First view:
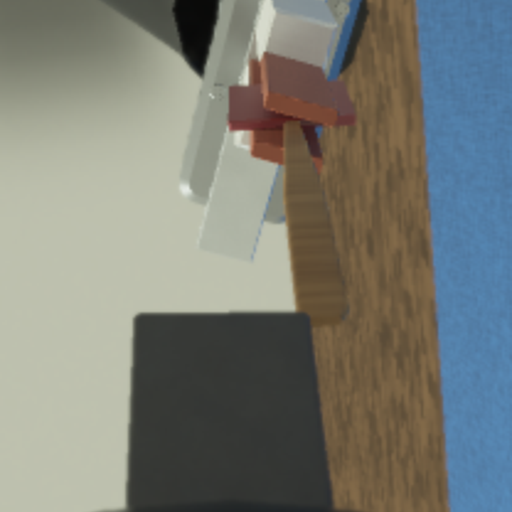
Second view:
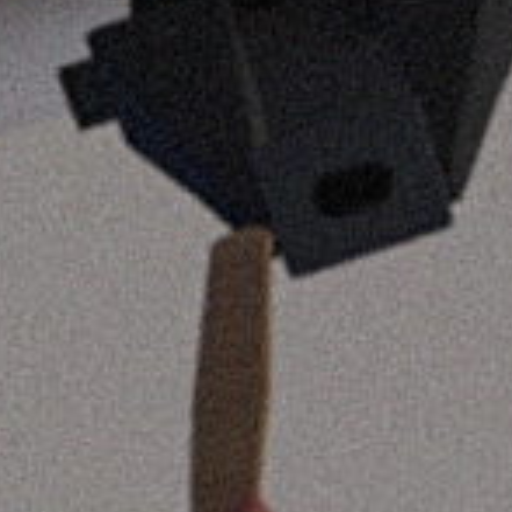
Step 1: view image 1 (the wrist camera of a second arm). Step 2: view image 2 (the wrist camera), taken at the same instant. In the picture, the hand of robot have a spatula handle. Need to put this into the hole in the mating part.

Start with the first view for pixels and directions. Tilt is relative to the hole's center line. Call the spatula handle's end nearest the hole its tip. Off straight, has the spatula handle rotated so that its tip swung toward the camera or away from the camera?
Toward the camera

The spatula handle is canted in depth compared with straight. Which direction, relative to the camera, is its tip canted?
Toward the camera

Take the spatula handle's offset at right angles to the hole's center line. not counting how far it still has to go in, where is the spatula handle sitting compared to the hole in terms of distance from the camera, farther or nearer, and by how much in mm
farther, 3.2 mm

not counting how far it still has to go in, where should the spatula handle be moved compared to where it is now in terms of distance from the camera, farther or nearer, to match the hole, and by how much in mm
nearer, 3.2 mm

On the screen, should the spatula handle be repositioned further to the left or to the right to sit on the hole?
It should be repositioned further to the left.
